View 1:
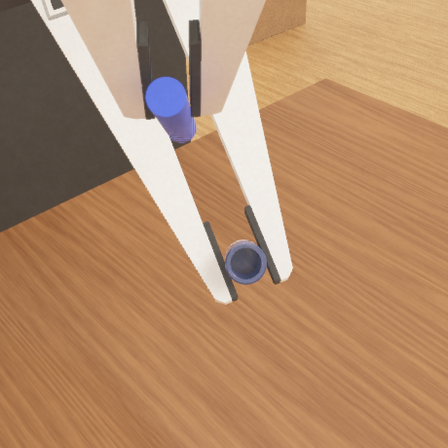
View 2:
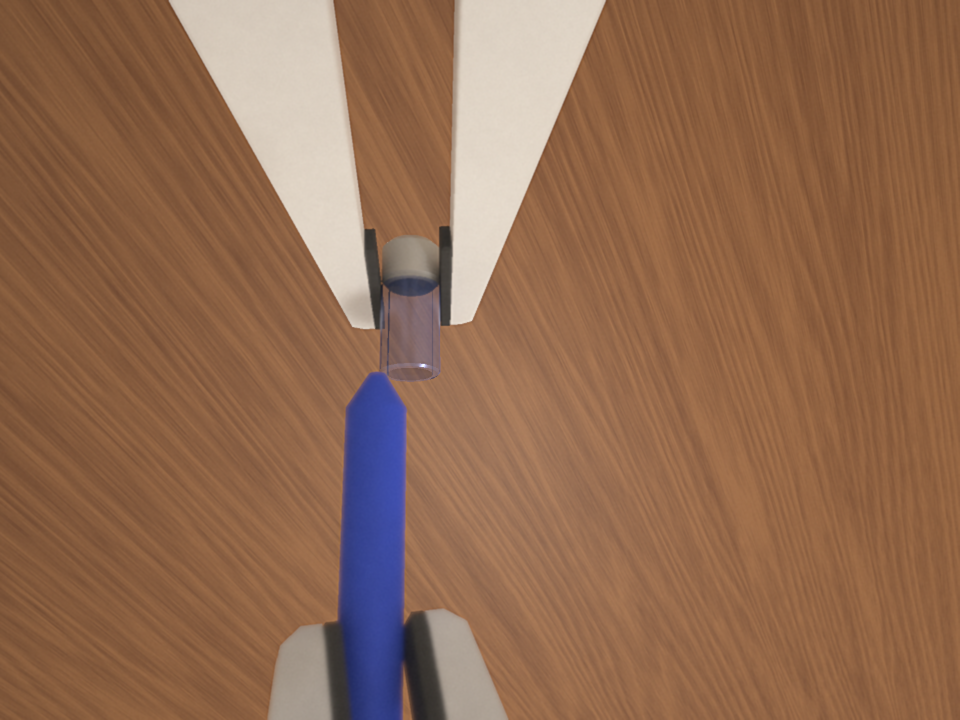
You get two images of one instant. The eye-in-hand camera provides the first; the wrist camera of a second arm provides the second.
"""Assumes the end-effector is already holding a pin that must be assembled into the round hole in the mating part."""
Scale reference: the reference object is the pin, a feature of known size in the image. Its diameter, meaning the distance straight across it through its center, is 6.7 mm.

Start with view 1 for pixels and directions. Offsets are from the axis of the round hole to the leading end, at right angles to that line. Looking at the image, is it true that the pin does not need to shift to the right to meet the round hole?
No
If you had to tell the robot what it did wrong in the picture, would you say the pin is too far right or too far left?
I'd say it's too far left.
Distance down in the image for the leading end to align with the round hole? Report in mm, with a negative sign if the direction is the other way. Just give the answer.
31
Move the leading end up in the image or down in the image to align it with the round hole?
down
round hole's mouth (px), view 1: (246, 263)
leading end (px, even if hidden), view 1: (182, 130)
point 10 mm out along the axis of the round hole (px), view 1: (247, 266)
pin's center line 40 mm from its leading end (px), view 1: (167, 100)
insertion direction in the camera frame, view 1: [-0.01, 0.10, 0.99]
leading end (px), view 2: (377, 374)
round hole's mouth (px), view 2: (409, 374)
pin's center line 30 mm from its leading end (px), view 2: (369, 660)
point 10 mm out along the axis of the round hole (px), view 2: (409, 432)
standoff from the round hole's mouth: 10 mm
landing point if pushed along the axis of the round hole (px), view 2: (379, 293)
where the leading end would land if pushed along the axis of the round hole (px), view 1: (185, 136)
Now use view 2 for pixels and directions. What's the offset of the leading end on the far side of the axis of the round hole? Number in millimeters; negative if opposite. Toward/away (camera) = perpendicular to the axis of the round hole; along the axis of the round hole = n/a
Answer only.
-34
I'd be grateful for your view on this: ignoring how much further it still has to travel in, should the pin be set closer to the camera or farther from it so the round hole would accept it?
farther
